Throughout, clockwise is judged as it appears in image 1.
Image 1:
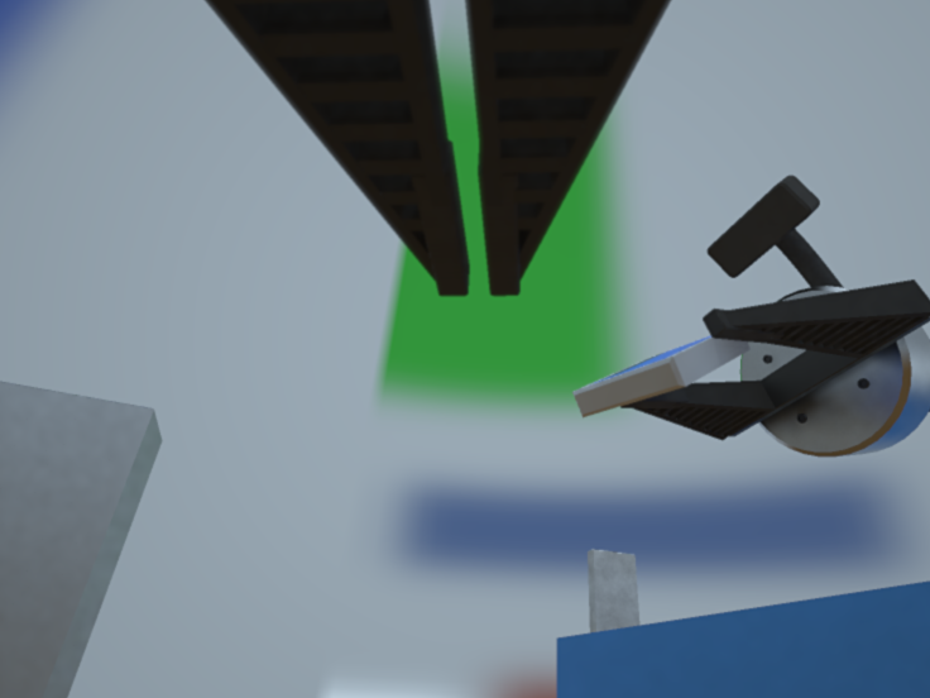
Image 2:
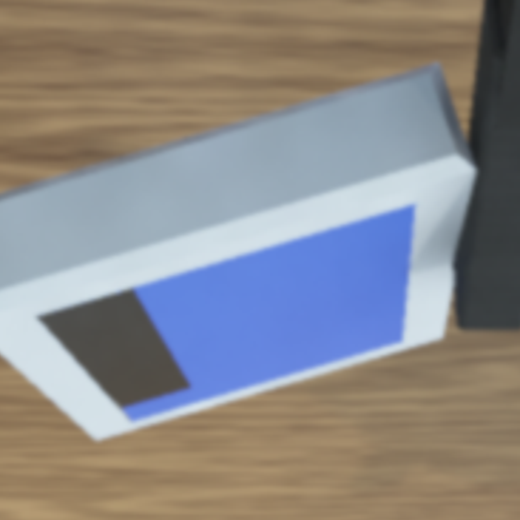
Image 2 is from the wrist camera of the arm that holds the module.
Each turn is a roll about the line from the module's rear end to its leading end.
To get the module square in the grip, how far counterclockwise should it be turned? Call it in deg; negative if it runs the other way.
16

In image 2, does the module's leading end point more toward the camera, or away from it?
away

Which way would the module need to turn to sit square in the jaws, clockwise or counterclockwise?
counterclockwise
